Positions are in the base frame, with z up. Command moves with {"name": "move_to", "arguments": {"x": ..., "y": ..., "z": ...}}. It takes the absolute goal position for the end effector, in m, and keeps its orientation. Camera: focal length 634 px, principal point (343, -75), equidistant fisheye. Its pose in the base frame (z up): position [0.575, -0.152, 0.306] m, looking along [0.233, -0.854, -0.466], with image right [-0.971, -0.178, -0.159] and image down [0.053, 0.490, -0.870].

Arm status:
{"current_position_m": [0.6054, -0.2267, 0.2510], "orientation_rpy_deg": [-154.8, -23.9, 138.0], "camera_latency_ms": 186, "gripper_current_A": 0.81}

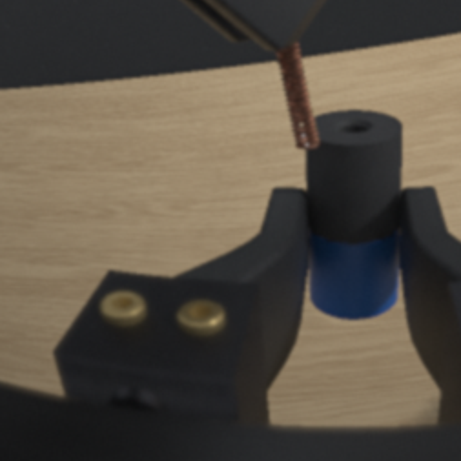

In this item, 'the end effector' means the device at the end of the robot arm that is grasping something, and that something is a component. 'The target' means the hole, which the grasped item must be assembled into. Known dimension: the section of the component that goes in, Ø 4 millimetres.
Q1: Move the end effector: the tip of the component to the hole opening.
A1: {"name": "move_to", "arguments": {"x": 0.6006, "y": -0.2365, "z": 0.2453}}
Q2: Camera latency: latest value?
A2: 186 ms
